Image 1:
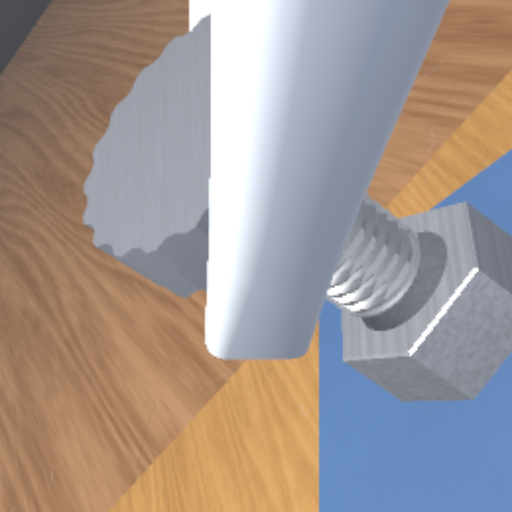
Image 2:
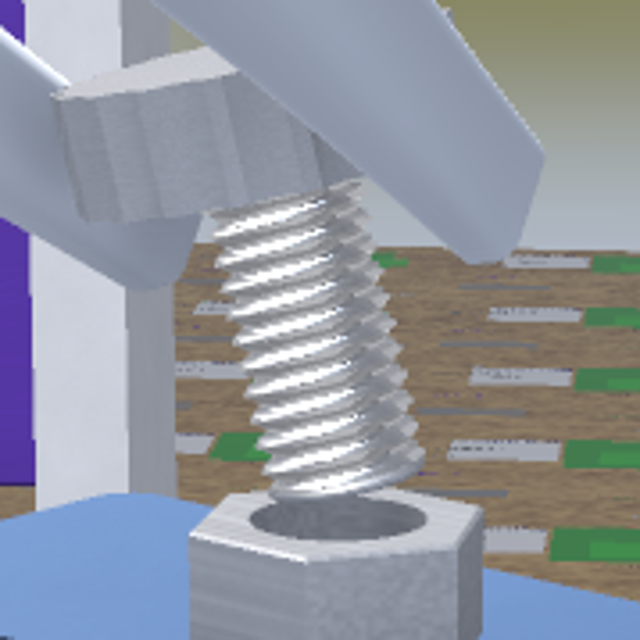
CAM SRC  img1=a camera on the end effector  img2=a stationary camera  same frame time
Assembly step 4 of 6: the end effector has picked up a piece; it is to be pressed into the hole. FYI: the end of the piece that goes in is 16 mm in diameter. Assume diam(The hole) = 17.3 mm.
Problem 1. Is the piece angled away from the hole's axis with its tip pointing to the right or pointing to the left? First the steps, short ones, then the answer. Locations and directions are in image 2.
Tip at [348, 482]
30 mm back along its center line: [279, 178]
If it were straight, that would be at [347, 172]
The difference has a component of 68.2 px to the left
At about 10.64 px/mm, that's 68.2 / 10.64 = 6.4 mm
Its rear end leans asin(6.4 / 30) = 12° that way, so its tip points to the right
Answer: Right
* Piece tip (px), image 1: [379, 271]
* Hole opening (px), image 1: [402, 280]
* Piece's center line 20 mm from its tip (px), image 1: [291, 207]
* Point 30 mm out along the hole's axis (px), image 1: [248, 169]
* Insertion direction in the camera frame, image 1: [0.80, 0.55, 0.26]
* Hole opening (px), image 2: [338, 518]
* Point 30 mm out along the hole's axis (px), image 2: [337, 209]
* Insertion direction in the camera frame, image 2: [-0.01, 0.97, 0.25]
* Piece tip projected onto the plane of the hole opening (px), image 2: [348, 516]
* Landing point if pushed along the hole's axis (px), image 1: [396, 283]
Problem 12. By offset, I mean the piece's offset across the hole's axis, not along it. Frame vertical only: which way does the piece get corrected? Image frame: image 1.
Toward the top
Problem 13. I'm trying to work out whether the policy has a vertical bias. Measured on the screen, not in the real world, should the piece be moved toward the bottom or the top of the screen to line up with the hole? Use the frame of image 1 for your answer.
Top
